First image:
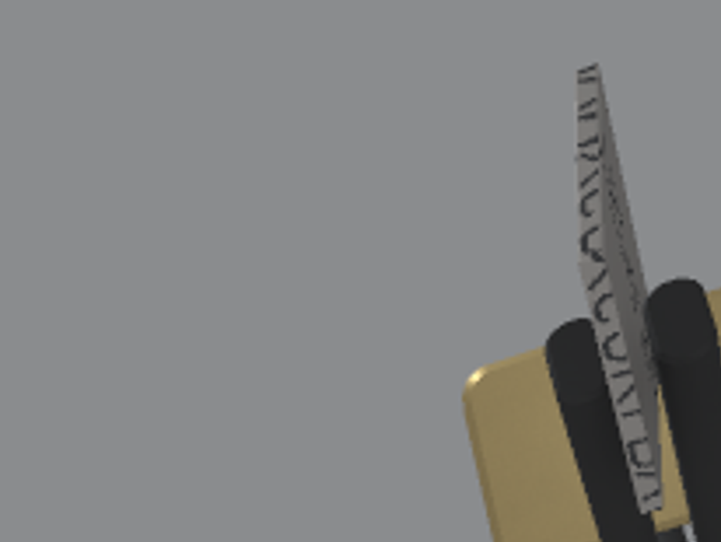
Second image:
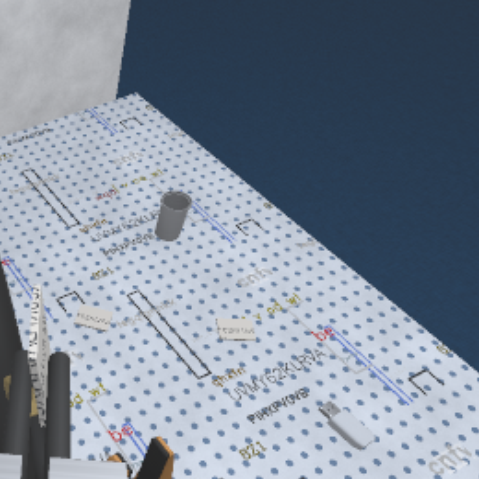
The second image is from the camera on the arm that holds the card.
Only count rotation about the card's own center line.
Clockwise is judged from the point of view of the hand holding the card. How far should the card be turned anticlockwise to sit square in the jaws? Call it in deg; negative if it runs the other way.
-9

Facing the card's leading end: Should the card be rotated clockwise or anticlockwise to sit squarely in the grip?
Anticlockwise

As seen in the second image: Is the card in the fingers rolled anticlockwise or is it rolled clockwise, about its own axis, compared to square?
Anticlockwise
